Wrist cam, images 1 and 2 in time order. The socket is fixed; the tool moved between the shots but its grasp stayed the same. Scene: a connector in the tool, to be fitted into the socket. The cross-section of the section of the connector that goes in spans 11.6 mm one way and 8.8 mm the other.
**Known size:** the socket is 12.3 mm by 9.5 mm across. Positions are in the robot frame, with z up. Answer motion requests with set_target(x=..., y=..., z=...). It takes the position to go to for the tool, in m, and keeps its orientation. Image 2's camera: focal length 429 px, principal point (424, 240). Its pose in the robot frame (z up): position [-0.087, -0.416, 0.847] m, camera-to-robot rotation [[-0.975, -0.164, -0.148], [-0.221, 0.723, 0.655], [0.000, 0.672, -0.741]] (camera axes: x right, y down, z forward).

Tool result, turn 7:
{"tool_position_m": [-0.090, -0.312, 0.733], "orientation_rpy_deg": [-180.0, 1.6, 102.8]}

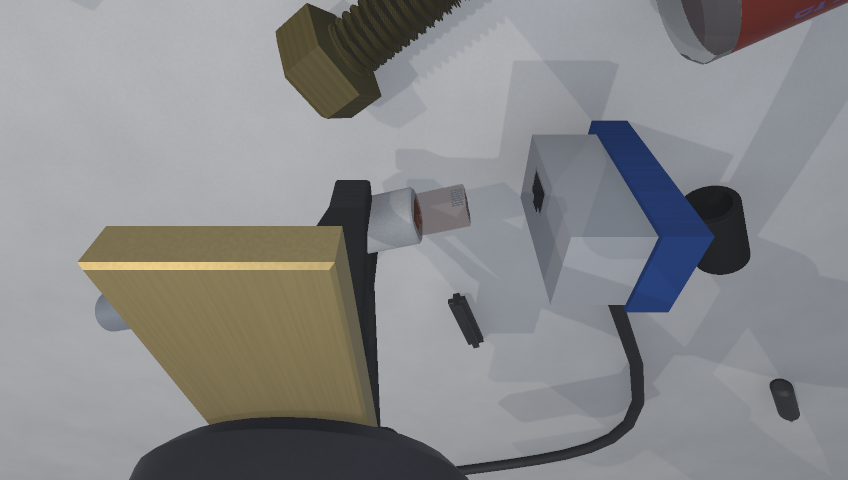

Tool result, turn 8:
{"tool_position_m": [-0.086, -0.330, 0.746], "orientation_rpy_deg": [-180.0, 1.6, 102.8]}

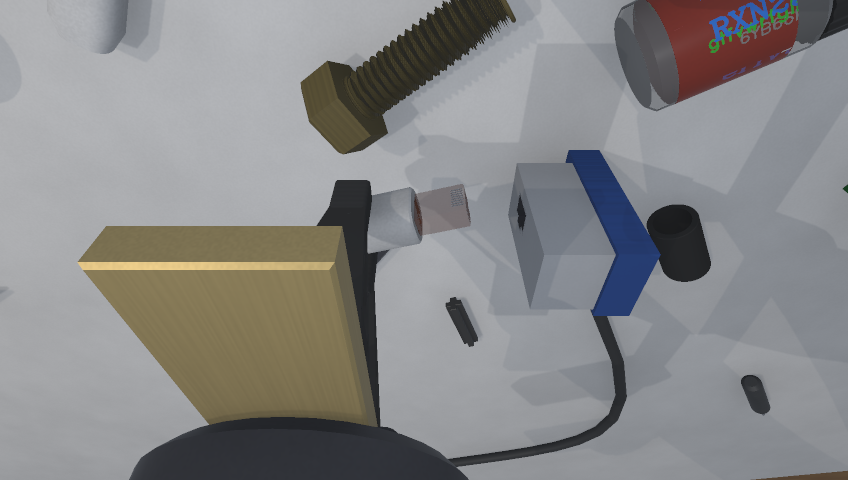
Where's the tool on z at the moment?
0.746 m
